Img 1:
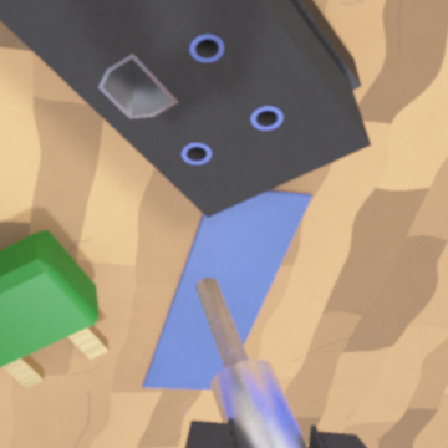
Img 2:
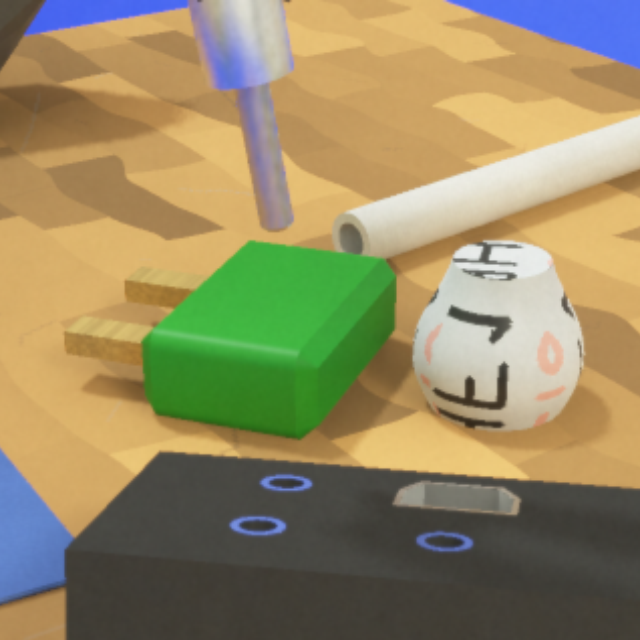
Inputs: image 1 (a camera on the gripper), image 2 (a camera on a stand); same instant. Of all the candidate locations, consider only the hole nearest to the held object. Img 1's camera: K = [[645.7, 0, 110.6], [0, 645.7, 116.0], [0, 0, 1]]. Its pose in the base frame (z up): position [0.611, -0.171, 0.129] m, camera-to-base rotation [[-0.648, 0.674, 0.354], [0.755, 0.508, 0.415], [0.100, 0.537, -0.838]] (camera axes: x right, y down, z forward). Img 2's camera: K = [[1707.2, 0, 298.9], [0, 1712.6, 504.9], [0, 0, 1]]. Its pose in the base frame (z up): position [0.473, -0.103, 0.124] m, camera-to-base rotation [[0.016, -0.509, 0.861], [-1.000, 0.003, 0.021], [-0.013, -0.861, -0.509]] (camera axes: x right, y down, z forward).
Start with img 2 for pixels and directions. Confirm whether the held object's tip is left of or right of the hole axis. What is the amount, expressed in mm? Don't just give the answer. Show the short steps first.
Tip at (278, 227), hole at (286, 483)
Gap along the axis ≈ 30.6 mm
Pushed straight in, it lands at (271, 481)
Its miss has a component of 14.5 px left
Scale that way ≈ 8.26 px/mm
Offset = 14.5 / 8.26 = 1.8 mm
=> 1.8 mm left
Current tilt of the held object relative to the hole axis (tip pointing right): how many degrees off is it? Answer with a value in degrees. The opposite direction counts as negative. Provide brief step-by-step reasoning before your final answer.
Tip at (278, 227)
20 mm back along its center line: (245, 56)
If it were straight, that would be at (282, 48)
The difference has a component of 36.2 px left
At about 8.99 px/mm, that's 36.2 / 8.99 = 4.0 mm
Its rear end leans asin(4.0 / 20) = 12° that way, so its tip points right
=> 12
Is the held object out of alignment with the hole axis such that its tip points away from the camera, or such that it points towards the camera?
Away
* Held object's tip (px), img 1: (205, 282)
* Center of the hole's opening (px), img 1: (196, 153)
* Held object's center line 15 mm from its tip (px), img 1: (235, 359)
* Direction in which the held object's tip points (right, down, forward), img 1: [-0.20, -0.63, 0.75]
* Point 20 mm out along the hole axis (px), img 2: (290, 320)
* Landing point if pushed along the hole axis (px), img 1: (200, 159)
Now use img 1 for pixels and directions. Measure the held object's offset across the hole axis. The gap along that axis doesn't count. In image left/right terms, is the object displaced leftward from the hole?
No
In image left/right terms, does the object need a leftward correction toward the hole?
Yes
